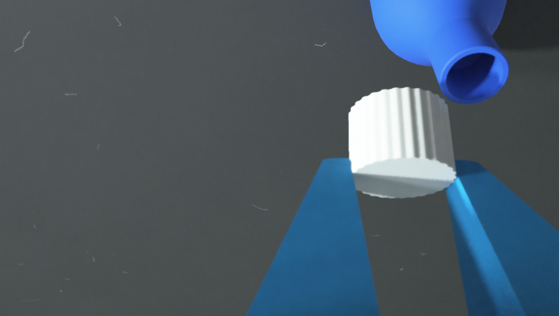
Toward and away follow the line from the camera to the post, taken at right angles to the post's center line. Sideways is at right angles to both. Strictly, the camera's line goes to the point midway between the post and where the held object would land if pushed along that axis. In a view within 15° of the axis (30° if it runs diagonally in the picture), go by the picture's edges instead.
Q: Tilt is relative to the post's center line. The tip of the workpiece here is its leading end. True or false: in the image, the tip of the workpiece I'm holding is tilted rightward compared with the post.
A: True

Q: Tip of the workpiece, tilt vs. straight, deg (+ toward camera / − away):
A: 23°

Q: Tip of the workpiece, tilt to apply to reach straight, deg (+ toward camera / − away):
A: -23°

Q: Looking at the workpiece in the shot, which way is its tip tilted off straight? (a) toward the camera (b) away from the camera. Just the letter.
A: a

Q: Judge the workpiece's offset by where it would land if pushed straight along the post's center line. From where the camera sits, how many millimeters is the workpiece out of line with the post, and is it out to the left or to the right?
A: 17.3 mm, to the left
